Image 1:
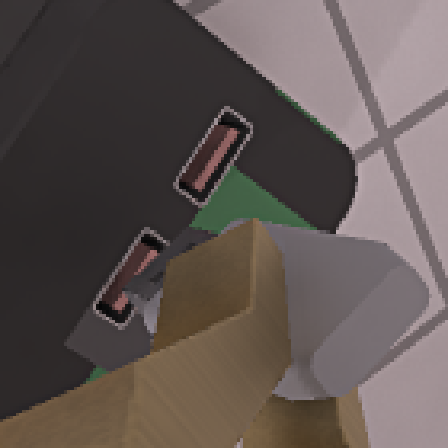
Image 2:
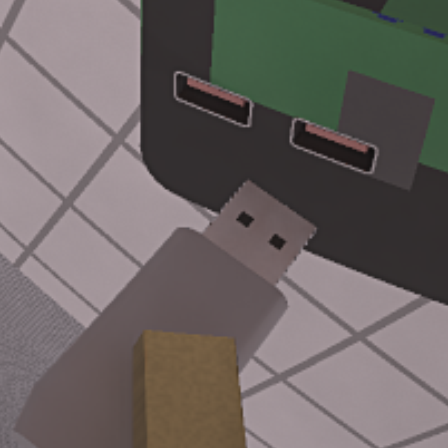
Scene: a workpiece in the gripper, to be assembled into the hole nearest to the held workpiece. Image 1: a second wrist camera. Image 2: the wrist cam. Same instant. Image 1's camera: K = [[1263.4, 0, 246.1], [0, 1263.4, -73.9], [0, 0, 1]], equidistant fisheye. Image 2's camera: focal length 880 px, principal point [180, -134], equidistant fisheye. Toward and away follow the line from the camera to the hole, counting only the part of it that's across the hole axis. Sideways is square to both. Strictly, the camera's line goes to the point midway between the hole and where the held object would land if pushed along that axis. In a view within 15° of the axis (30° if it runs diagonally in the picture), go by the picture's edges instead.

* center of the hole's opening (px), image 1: [133, 278]
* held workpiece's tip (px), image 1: [164, 270]
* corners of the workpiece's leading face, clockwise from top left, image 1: [119, 289], [187, 225], [208, 251], [141, 315]
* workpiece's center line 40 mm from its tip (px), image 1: [332, 319]
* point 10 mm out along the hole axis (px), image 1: [166, 297]
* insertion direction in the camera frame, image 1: [-0.49, 0.00, 0.87]
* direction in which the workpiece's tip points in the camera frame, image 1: [-0.46, 0.12, 0.88]
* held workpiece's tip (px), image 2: [278, 209]
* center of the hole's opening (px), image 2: [333, 145]
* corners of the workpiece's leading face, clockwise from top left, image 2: [247, 177], [318, 226], [308, 240], [238, 192]
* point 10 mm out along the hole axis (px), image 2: [304, 189]
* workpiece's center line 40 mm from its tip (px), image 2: [98, 429]
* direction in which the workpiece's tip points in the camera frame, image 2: [0.57, -0.43, 0.70]
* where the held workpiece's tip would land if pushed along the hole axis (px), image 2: [313, 156]
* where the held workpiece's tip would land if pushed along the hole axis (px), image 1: [125, 248]
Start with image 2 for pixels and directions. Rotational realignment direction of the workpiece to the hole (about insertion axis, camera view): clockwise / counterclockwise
counterclockwise
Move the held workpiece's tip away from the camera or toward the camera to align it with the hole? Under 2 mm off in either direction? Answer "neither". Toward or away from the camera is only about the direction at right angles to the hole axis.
toward
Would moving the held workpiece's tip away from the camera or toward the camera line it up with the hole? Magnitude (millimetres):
toward, 4.2 mm
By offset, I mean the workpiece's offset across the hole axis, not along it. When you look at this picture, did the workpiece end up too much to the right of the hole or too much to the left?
left
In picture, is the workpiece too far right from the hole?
No
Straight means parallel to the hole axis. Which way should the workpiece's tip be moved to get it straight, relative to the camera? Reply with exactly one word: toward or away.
away
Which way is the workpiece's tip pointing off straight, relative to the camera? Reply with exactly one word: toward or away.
toward
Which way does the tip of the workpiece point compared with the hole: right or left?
Right
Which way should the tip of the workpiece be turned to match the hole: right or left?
Left
